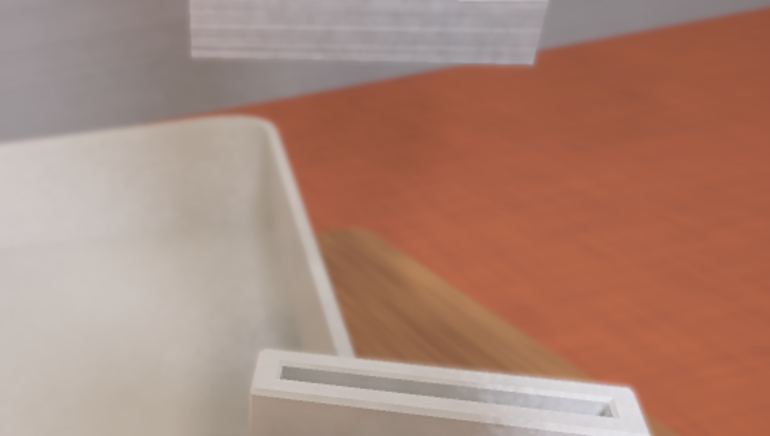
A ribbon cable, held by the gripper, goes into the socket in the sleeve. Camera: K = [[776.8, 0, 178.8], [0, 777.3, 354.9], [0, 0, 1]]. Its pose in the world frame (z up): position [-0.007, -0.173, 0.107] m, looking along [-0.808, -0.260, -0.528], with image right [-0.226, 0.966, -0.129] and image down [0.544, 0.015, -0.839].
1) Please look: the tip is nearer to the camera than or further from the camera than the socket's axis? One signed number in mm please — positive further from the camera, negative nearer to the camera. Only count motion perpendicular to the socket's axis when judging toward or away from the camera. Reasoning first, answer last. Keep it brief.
Tip at (355, 59), socket at (440, 387)
Gap along the axis ≈ 22.4 mm
Pushed straight in, it lands at (328, 328)
Its miss has a component of 42.6 px further from the camera
Scale that way ≈ 7.04 px/mm
Offset = 42.6 / 7.04 = 6.1 mm
Answer: 6.1

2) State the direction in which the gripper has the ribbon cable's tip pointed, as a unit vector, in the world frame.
[-0.11, -0.11, -0.99]

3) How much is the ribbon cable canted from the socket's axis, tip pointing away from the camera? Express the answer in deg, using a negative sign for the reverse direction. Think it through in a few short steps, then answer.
If it were straight, the ribbon cable would be seen about 75° from end-on
It's seen about 71° from end-on
Its back end leans 75 - 71 = 4° nearer to the camera, so its tip points further from the camera
Answer: 4

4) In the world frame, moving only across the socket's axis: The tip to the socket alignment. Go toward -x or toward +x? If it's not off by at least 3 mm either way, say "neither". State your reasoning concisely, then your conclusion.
Move to the right ≈ 9.4 mm, along [0.07, 0.99, -0.12]
Move further from the camera ≈ -6.1 mm, along [-1.00, 0.07, 0.03]
x: 9.4 × 0.07 + -6.1 × -1.0 = 6.8 mm
Answer: +x

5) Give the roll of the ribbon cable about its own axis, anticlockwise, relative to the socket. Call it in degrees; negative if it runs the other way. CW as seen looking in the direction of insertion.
2

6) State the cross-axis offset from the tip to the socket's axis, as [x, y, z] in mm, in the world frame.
[6.7, 8.9, -1.3]

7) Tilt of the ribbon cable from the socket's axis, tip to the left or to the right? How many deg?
0°

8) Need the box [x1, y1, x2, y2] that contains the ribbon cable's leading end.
[197, 55, 525, 64]
